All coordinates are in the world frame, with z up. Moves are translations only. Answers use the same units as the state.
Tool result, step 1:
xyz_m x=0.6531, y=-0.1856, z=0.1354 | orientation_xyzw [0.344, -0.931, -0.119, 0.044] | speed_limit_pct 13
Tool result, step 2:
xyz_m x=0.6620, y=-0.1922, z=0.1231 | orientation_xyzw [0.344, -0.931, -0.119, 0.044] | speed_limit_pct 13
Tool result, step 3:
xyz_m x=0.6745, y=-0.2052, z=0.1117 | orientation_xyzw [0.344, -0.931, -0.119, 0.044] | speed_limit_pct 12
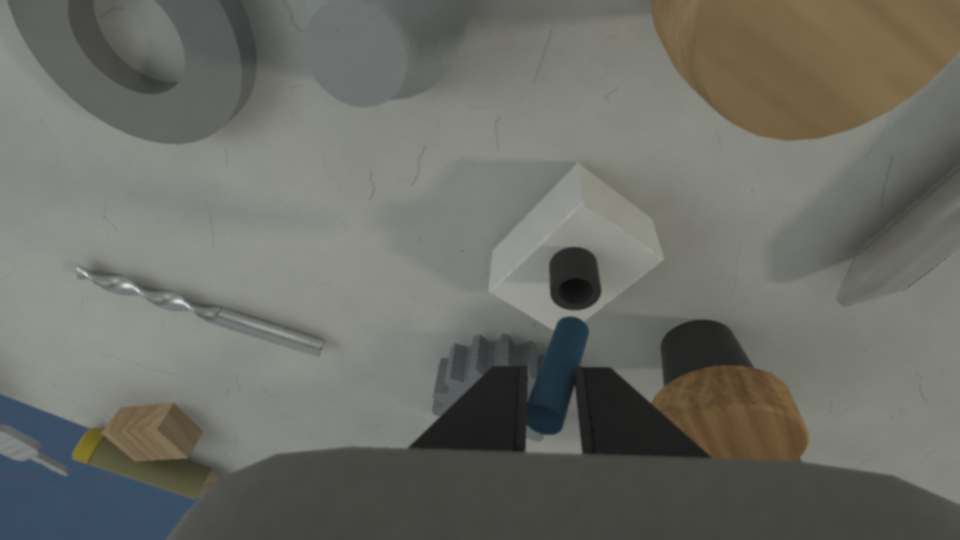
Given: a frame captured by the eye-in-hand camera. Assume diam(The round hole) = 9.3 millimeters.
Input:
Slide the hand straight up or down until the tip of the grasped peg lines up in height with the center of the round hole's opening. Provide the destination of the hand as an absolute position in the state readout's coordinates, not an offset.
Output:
x=0.6745, y=-0.2052, z=0.0991

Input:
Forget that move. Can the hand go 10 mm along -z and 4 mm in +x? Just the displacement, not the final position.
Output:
x=0.0040, y=0.0000, z=-0.0100
